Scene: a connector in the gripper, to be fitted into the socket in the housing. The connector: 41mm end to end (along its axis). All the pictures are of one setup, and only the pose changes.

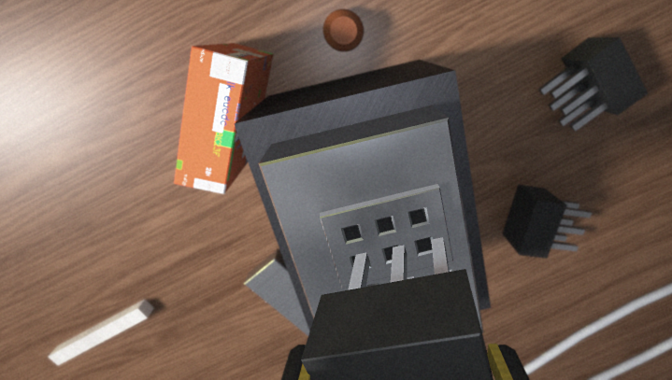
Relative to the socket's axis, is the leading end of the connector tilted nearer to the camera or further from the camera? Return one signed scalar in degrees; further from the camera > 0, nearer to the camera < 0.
-0.5
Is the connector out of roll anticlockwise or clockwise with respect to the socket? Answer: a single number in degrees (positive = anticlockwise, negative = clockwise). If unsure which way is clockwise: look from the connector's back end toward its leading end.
3.8
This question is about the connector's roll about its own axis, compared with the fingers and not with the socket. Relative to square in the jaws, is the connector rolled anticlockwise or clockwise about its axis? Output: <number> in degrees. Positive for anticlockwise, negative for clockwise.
16.6
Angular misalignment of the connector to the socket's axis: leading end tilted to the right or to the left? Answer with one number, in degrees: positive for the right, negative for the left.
10.4
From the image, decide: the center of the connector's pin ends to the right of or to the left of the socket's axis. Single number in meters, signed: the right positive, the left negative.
0.0030

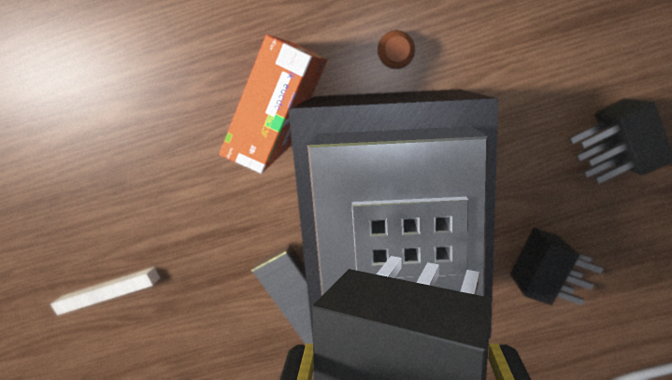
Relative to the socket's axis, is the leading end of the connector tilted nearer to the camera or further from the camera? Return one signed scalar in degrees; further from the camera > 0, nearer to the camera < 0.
9.6
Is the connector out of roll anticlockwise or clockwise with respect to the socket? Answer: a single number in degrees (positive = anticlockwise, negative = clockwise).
-2.8
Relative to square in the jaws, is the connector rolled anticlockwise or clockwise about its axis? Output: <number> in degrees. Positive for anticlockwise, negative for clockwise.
-0.8
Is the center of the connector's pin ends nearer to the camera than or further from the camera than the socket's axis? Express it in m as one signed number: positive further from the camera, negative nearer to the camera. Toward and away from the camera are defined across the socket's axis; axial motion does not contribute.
0.0043
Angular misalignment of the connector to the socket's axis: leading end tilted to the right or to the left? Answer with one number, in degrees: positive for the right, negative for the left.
19.9
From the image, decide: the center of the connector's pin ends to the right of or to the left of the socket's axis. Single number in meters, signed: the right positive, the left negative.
0.0034

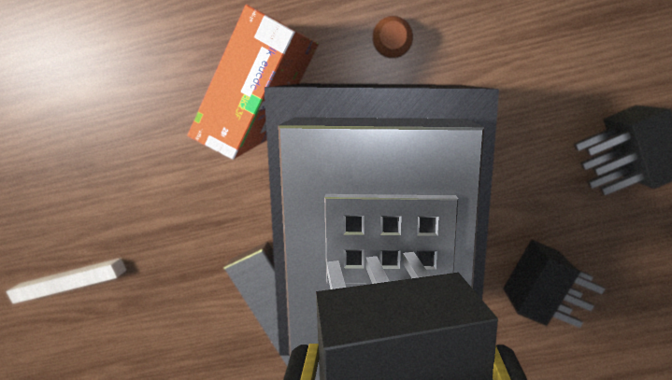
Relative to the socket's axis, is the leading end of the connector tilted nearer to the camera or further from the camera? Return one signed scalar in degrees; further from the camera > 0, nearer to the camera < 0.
-0.7
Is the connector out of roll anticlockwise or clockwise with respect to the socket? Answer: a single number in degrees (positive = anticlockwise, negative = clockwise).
0.4
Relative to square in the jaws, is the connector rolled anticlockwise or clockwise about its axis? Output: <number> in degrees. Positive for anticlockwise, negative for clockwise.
-0.1
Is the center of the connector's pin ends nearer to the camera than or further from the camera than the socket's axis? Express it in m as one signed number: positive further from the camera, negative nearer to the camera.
0.0092
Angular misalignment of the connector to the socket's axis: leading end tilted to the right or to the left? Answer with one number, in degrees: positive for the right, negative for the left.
-14.2
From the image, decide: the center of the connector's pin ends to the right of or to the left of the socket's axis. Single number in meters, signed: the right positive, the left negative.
-0.0061

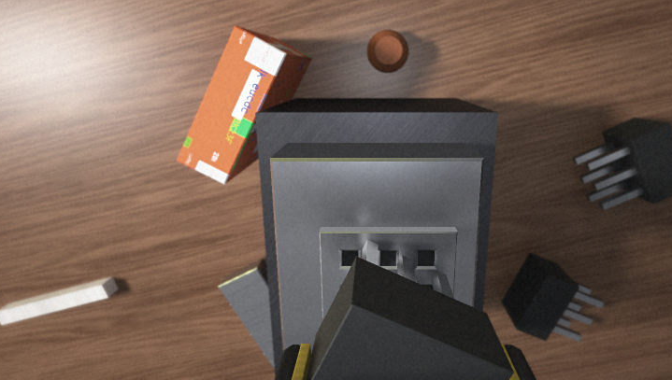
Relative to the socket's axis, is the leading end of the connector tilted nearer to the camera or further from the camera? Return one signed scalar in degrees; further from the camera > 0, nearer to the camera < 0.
0.0
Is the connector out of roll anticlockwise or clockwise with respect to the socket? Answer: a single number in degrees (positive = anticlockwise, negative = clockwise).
-25.8
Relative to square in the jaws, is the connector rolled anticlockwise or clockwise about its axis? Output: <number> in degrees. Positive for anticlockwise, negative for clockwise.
-25.8
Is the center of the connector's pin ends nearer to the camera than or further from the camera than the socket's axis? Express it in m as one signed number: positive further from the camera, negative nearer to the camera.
0.0004
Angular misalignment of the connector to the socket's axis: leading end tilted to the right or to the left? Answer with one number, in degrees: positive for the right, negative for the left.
0.0
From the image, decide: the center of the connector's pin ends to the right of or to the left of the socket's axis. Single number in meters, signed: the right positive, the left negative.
0.0025
